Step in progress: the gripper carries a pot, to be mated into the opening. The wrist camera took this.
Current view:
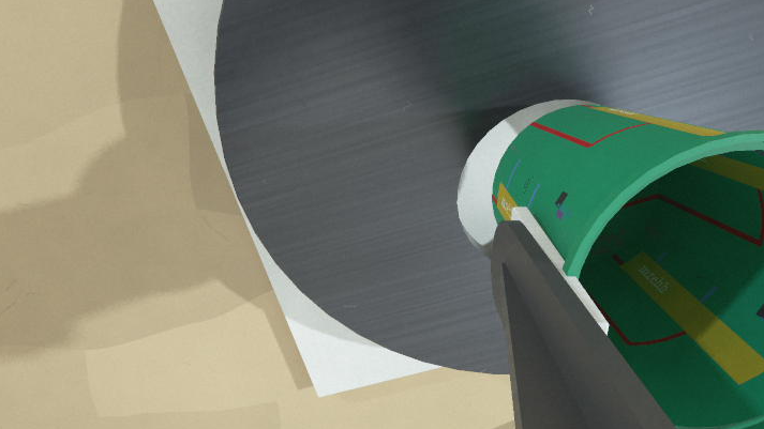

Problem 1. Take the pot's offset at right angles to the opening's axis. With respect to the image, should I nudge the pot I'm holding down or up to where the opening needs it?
down
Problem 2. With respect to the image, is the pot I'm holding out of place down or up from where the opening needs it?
up
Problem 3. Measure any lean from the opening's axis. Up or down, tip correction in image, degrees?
Up 10°
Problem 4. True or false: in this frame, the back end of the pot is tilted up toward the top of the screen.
True
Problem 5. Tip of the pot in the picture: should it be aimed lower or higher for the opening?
higher
